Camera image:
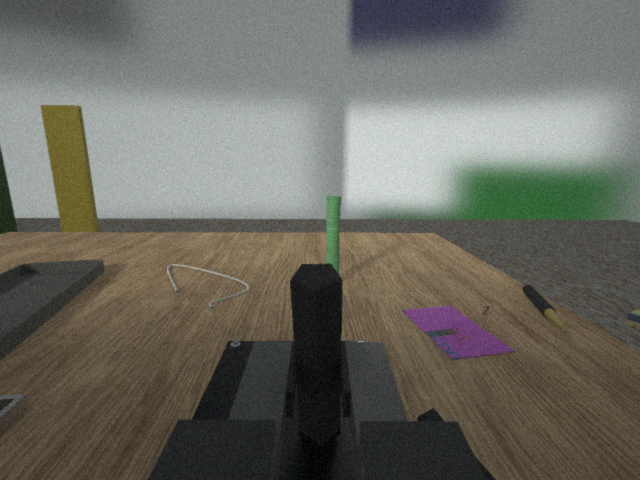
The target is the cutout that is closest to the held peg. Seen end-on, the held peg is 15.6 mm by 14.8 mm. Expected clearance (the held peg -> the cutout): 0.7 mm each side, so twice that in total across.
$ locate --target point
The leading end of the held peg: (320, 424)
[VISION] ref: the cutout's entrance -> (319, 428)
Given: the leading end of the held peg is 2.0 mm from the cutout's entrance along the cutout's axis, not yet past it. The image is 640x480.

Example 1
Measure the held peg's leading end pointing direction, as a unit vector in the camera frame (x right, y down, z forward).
[0.02, 0.89, 0.45]
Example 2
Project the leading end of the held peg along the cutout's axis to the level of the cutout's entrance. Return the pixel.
(319, 428)
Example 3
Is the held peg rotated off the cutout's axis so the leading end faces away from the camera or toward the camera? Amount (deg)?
away, 13 degrees
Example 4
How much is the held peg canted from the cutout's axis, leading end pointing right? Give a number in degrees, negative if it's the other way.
1
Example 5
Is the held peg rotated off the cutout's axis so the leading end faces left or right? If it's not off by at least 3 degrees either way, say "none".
none
